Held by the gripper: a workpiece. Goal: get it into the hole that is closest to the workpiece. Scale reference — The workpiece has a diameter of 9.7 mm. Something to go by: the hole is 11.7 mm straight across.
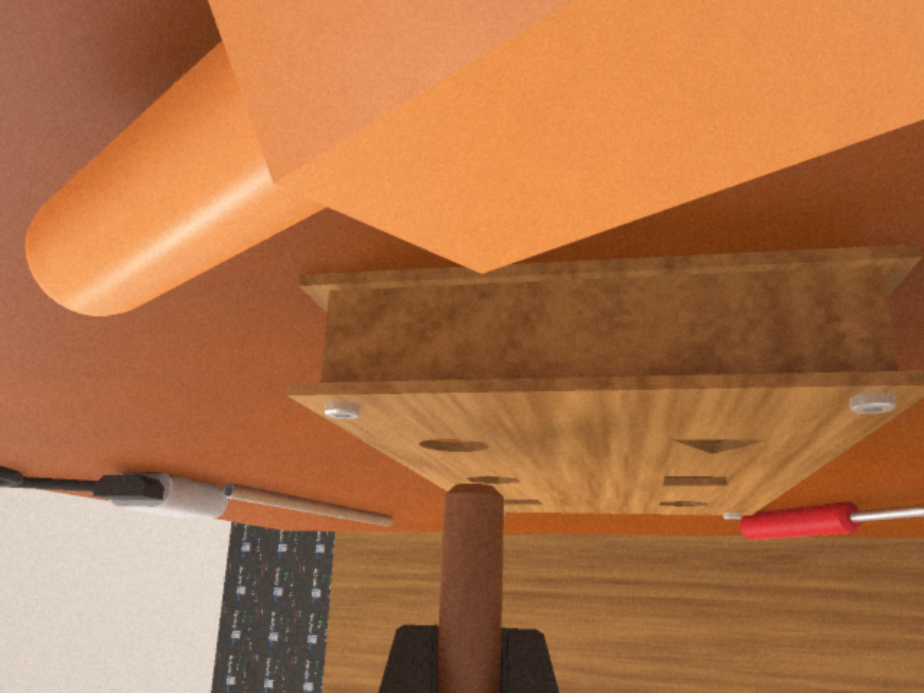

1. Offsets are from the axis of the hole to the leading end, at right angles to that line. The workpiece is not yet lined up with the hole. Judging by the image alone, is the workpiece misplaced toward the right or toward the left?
Toward the right
